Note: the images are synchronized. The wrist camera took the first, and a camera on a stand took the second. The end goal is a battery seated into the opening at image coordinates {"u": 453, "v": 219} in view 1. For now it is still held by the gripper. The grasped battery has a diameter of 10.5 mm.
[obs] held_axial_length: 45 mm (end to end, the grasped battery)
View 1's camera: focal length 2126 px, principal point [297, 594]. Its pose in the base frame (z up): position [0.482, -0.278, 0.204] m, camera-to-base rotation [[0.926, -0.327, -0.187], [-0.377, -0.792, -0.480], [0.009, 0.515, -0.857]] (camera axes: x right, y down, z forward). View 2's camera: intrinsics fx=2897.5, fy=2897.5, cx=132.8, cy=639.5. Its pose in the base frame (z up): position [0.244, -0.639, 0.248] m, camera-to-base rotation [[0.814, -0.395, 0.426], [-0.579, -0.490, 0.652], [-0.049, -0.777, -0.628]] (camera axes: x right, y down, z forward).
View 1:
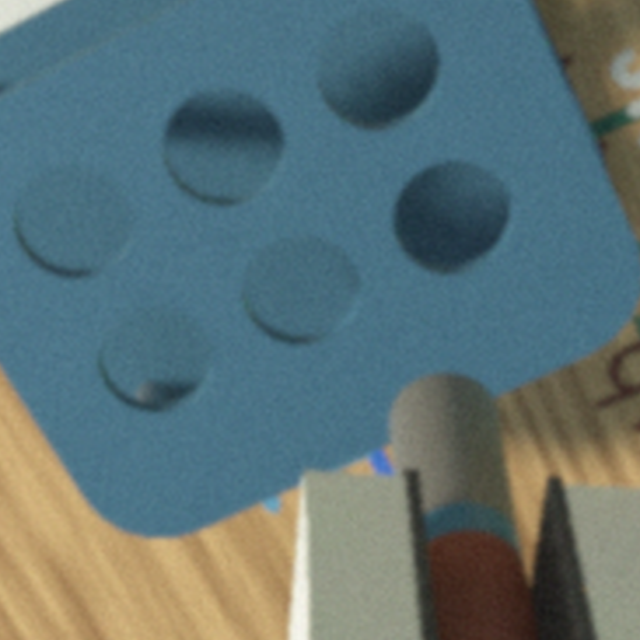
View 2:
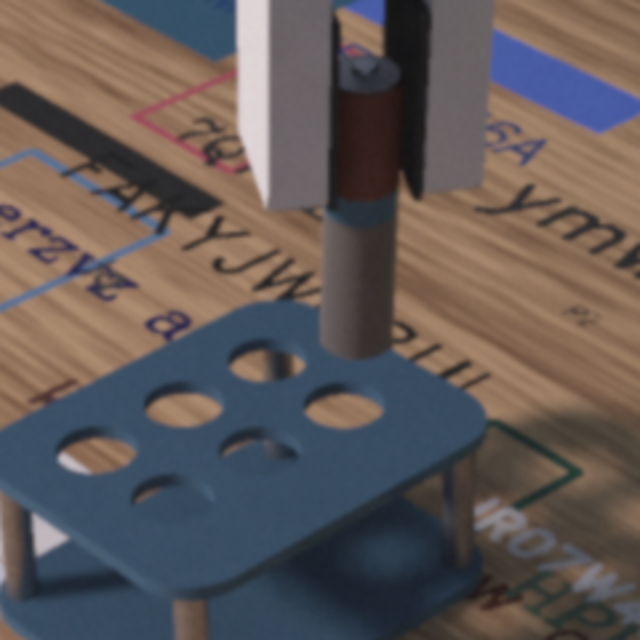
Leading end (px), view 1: [443, 418]
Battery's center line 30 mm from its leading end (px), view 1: [468, 599]
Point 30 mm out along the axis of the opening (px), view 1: [477, 341]
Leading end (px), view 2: [356, 339]
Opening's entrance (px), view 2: [344, 404]
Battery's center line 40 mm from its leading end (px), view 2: [363, 99]
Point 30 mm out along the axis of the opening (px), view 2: [343, 231]
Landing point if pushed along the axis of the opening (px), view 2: [356, 453]
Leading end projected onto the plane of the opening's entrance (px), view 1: [430, 333]
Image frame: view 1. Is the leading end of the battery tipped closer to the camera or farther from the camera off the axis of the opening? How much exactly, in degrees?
Closer, 4.3°
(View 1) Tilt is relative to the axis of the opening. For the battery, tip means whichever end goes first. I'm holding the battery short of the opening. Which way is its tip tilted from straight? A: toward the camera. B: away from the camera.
A
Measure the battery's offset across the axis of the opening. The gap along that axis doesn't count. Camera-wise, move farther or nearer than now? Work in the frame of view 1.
Nearer
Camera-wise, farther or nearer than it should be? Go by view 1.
Farther
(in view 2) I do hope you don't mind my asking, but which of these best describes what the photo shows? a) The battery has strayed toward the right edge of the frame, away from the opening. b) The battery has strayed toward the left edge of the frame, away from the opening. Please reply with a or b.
a
